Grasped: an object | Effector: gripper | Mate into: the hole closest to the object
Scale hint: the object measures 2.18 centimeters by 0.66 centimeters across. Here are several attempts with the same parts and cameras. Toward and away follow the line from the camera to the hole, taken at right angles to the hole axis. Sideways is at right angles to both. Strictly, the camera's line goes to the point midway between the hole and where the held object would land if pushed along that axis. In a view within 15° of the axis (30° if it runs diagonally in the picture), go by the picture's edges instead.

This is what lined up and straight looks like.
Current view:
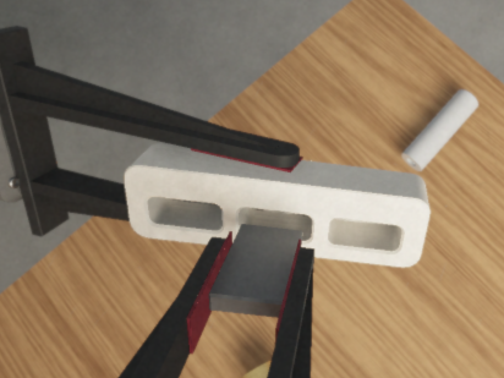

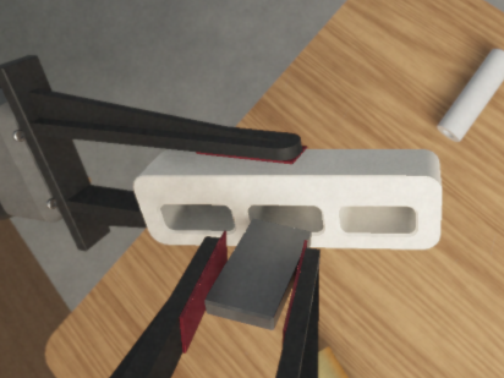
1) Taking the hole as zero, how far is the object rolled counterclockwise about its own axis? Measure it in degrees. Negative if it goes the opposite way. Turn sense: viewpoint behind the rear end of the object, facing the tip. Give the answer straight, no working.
-10
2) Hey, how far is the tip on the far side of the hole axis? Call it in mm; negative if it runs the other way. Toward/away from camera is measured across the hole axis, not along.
1.9
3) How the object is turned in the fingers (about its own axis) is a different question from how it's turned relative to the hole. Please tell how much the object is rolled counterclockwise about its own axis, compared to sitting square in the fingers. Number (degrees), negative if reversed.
1
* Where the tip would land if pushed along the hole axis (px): [284, 224]
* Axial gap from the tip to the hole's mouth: 3.2 mm

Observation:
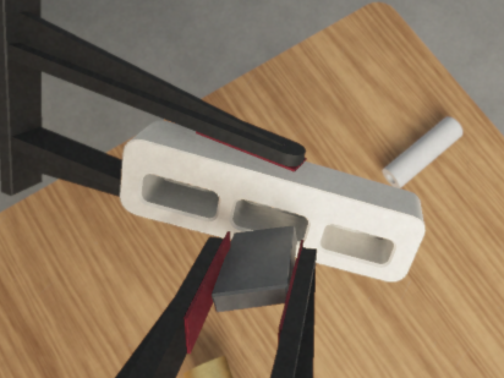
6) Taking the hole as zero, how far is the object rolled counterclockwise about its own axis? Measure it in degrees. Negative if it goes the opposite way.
23
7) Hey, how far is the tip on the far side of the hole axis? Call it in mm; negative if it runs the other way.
2.9
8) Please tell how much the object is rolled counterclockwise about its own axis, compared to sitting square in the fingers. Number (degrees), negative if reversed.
13
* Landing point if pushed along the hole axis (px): [268, 228]
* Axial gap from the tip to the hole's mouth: 4.9 mm

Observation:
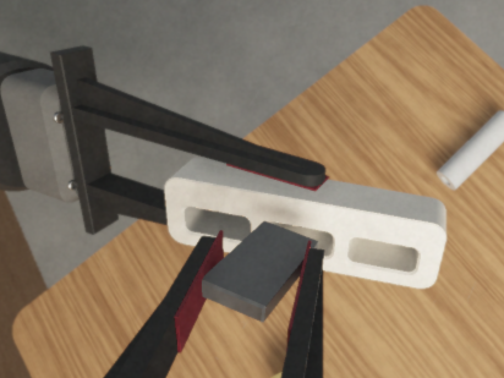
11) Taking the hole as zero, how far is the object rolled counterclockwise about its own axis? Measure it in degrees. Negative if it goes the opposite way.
-4
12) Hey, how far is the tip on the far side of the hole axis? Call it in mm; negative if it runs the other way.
-9.2
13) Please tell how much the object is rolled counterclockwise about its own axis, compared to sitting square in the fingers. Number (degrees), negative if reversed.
-4
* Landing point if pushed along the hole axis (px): [299, 219]
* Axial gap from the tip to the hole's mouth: 11.9 mm

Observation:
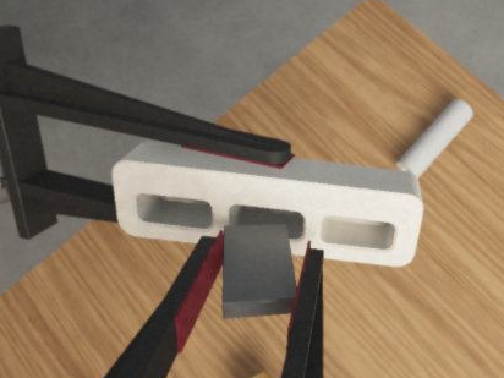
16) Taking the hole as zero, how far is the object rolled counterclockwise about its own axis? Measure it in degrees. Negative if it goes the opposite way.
0
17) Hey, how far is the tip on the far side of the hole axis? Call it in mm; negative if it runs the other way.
2.6
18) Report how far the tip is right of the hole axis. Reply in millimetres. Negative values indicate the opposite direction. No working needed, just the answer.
-2.1
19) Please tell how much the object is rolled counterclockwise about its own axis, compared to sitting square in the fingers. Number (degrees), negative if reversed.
-1
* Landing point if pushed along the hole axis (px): [257, 226]
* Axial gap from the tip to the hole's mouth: 3.1 mm

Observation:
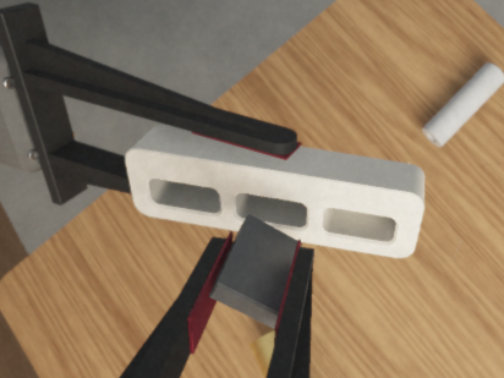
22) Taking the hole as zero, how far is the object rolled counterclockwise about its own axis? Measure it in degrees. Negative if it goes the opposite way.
-27
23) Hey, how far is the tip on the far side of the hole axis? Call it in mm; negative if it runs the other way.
1.1
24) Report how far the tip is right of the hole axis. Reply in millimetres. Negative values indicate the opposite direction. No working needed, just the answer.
3.8
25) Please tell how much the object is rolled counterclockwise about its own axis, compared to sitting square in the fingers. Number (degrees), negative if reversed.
-27
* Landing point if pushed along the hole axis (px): [279, 218]
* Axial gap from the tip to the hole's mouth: 9.2 mm
